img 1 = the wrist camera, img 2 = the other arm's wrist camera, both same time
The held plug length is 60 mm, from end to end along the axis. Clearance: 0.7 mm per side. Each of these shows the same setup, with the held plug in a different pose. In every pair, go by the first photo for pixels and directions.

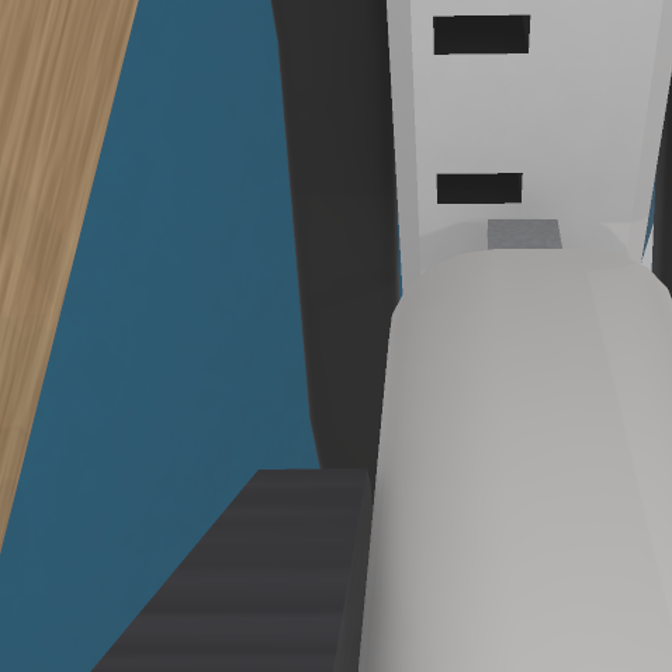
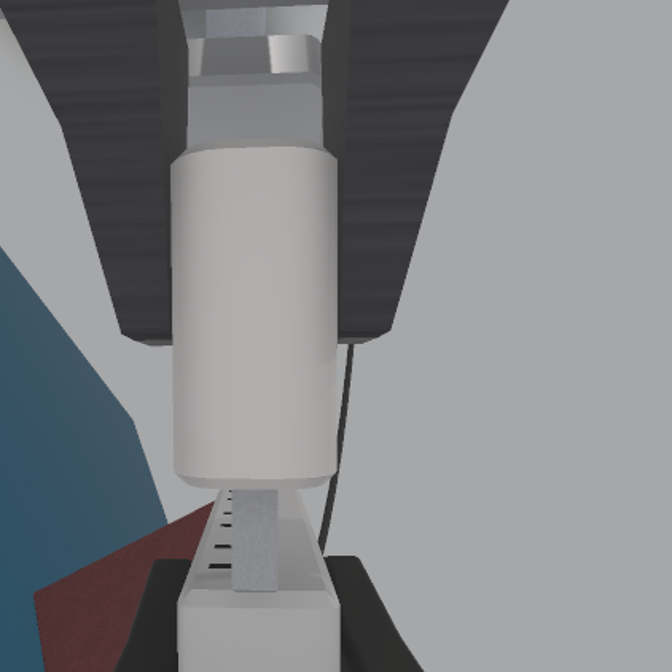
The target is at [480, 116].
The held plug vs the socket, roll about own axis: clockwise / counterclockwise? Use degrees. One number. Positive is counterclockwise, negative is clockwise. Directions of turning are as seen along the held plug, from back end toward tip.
0

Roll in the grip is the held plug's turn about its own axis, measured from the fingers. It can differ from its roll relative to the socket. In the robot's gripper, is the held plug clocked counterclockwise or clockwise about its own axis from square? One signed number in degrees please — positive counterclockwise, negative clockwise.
0

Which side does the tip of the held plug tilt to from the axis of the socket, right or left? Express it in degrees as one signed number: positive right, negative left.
0

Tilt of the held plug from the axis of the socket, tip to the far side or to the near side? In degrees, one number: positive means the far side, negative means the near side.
0

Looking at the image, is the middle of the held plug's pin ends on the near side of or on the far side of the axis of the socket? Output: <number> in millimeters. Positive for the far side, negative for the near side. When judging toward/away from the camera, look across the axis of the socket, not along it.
16

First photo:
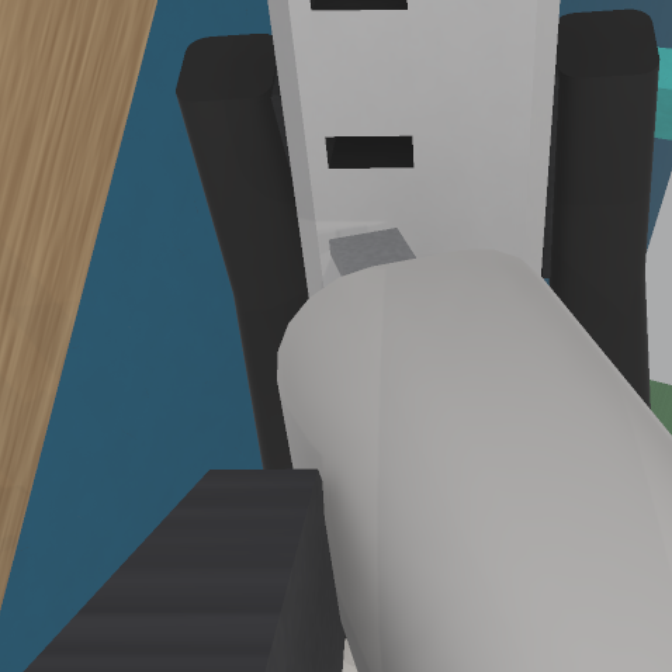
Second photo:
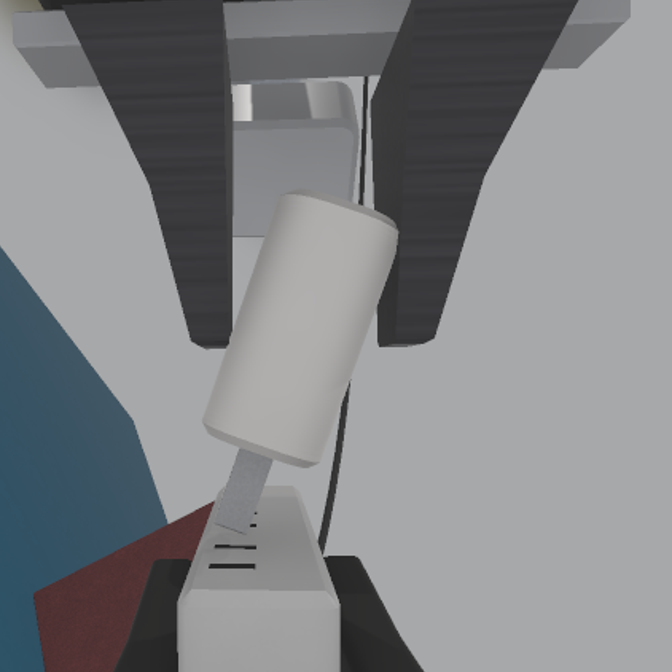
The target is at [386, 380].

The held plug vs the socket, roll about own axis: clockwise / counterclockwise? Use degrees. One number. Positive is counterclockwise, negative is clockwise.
0

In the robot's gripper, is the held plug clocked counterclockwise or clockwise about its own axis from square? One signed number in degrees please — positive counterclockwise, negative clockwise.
0

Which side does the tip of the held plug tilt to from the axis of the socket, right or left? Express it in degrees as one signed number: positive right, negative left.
-19

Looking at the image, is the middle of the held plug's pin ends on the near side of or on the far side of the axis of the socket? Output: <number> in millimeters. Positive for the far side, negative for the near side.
-12

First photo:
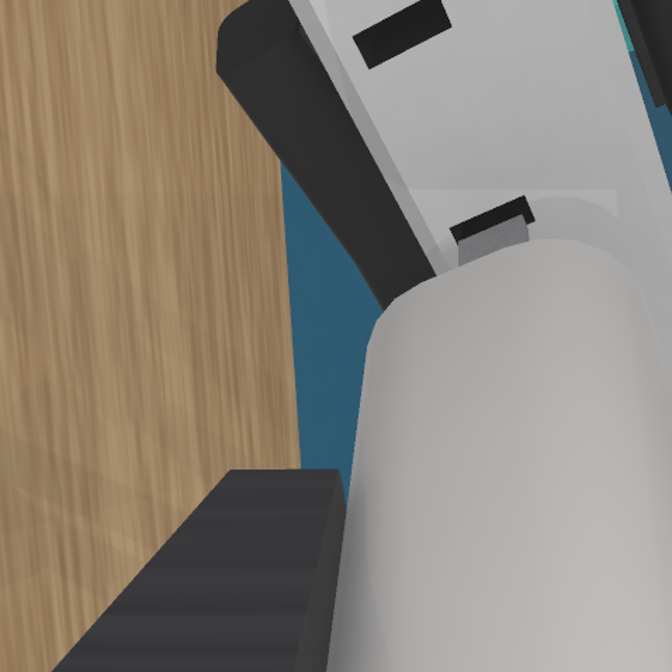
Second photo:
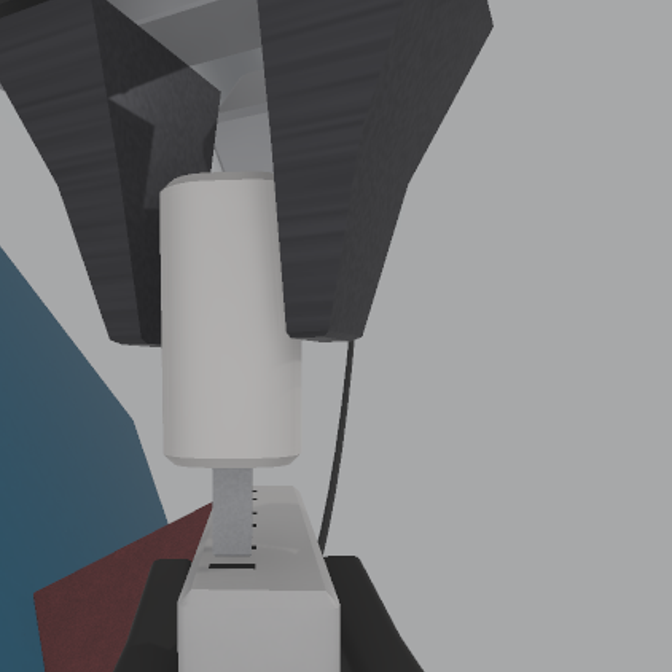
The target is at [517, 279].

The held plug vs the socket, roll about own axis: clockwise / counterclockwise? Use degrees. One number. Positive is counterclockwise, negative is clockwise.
0

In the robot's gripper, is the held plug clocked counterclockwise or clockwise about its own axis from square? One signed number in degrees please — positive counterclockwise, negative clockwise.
25

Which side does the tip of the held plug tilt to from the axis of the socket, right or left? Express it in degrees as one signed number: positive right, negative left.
0

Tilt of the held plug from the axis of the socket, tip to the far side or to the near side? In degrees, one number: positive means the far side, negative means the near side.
0

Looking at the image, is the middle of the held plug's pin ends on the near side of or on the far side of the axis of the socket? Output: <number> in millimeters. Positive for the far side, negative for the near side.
0

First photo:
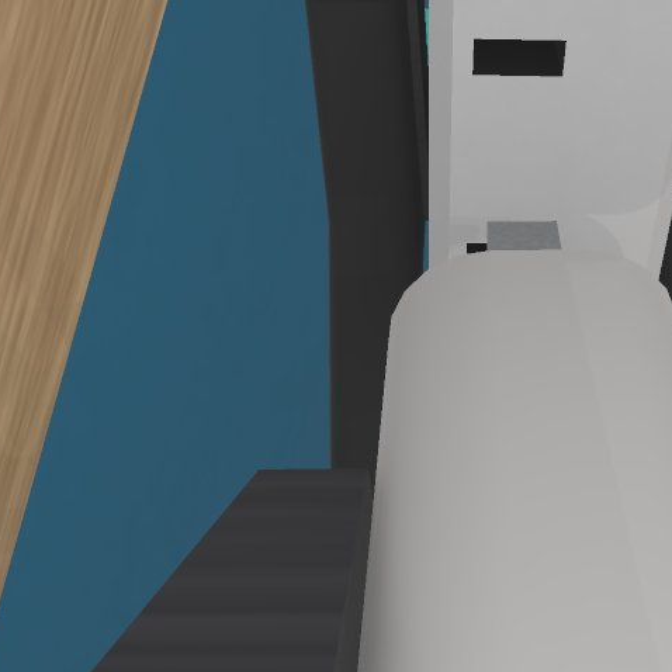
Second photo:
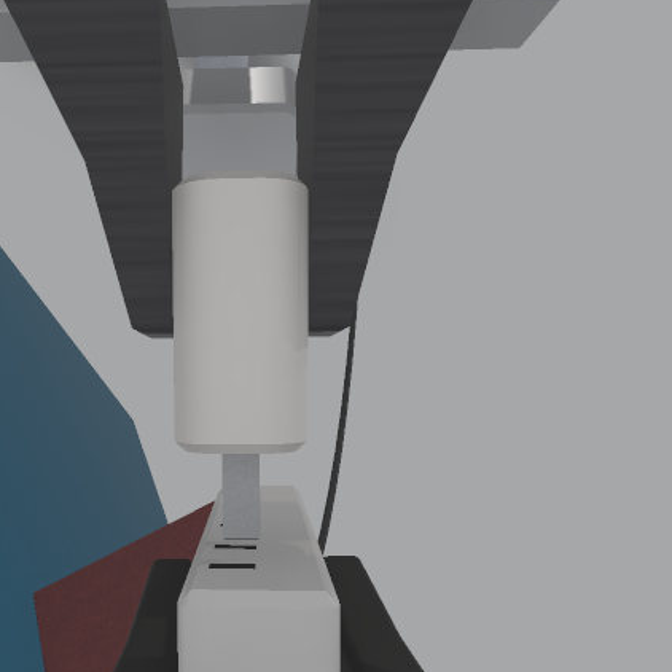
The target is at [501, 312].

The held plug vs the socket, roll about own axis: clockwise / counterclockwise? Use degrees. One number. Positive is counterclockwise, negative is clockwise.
2

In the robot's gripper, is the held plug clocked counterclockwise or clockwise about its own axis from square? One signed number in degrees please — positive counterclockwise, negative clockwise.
0

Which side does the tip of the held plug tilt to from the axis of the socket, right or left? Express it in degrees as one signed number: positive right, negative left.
0

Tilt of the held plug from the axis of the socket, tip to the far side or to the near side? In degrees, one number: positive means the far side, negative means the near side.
0

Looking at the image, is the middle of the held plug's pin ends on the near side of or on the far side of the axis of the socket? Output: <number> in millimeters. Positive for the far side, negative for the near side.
-5

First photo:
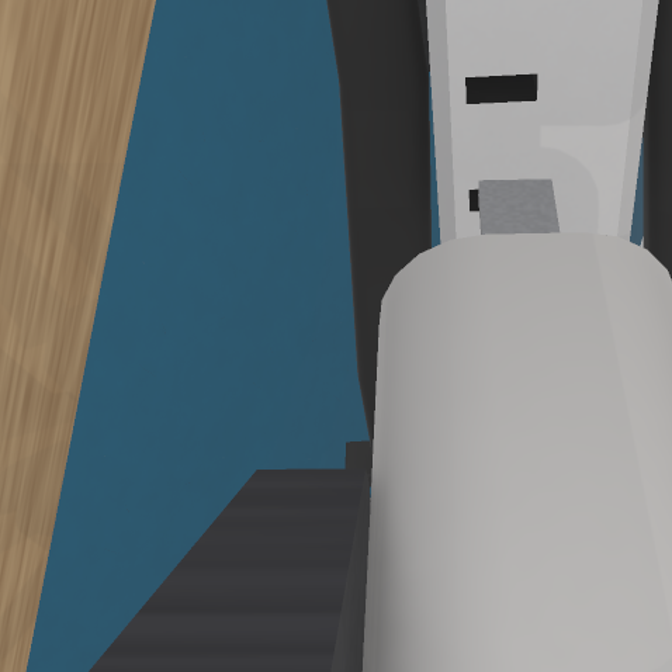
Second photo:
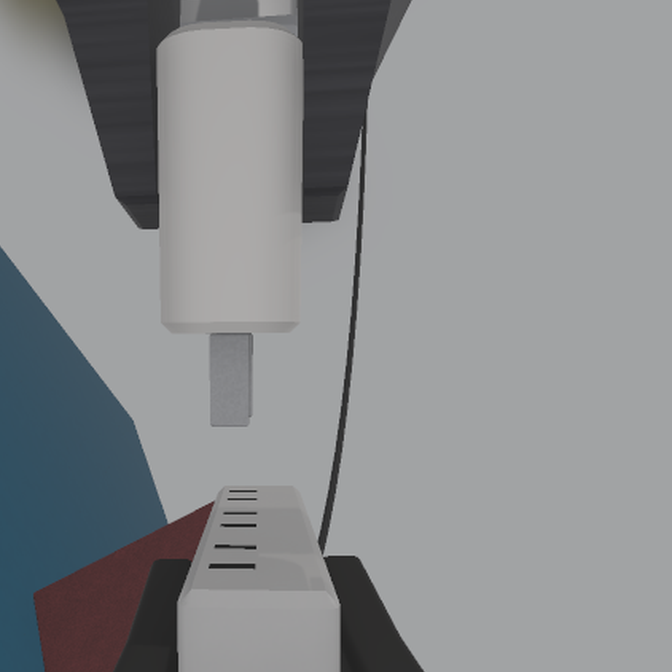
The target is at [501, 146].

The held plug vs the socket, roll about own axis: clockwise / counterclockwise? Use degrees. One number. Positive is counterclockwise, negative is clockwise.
-2

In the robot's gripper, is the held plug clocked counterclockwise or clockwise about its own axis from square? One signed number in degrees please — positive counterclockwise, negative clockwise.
0

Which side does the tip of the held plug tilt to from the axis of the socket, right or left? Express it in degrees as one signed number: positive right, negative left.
0

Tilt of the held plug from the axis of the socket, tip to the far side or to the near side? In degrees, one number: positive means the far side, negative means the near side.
-4

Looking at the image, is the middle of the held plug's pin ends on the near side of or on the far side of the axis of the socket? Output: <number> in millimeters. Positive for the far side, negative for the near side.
-2
